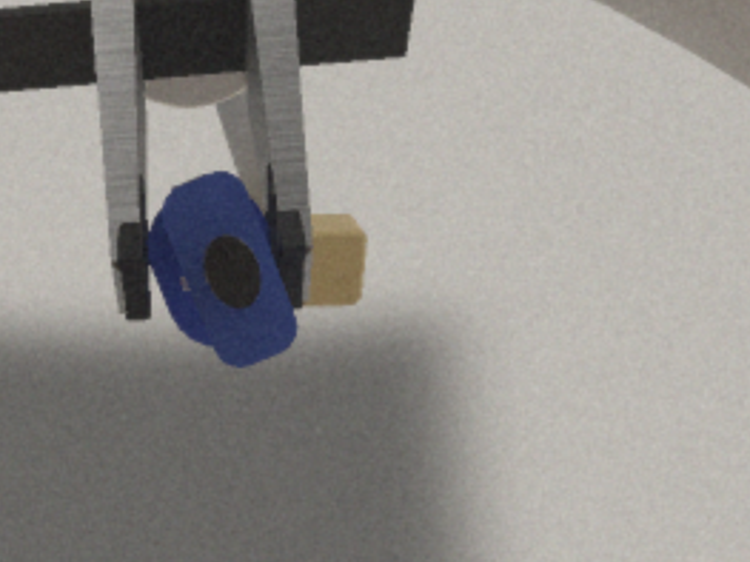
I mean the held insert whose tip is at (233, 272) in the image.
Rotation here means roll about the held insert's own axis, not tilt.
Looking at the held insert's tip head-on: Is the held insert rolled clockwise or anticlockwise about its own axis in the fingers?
anticlockwise
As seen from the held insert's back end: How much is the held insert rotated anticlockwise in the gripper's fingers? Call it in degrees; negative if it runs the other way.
-18
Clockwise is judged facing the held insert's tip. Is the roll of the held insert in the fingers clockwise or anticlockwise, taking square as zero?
anticlockwise
